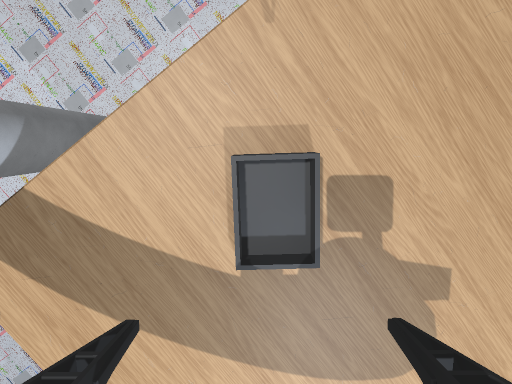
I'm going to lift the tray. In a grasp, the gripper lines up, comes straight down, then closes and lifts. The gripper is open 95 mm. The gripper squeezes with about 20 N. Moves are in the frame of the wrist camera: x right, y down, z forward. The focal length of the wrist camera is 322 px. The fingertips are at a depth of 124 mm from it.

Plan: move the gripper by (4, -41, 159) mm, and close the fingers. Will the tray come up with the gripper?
Yes

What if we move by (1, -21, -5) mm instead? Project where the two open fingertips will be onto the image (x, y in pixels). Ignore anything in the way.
(135, 273) and (394, 271)

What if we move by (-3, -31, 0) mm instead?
(131, 243) and (379, 241)

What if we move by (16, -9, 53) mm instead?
(204, 269) and (377, 267)

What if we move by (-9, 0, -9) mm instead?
(105, 334) and (371, 333)
